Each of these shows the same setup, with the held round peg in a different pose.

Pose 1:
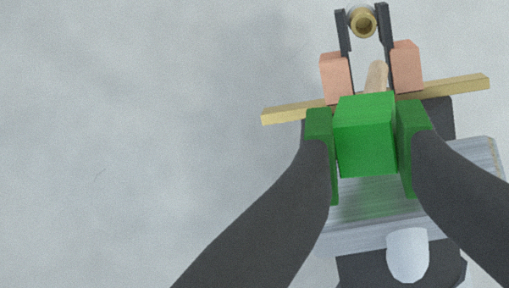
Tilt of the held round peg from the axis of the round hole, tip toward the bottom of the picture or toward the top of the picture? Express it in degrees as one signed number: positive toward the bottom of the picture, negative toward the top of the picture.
-1

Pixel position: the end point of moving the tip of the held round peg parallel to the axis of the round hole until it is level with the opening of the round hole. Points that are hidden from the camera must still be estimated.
[366, 33]

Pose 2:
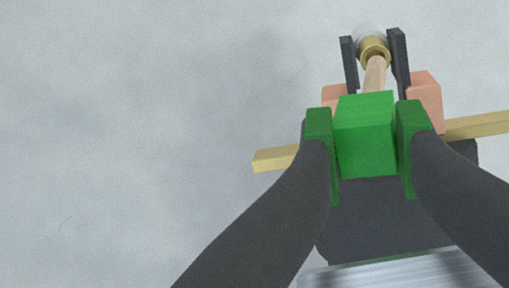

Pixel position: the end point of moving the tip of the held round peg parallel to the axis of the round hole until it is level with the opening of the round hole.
[374, 56]
